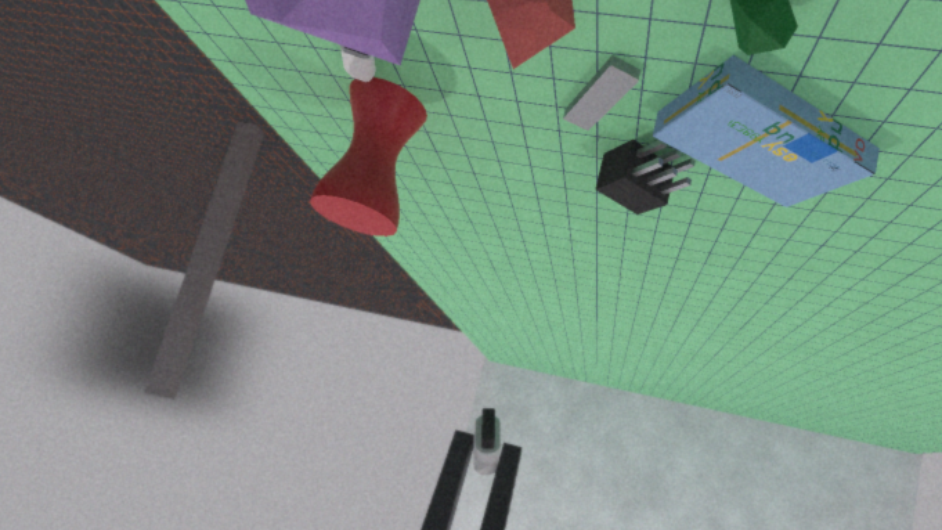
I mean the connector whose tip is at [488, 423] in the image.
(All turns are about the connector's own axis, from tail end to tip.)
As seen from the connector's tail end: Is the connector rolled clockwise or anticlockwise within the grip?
clockwise
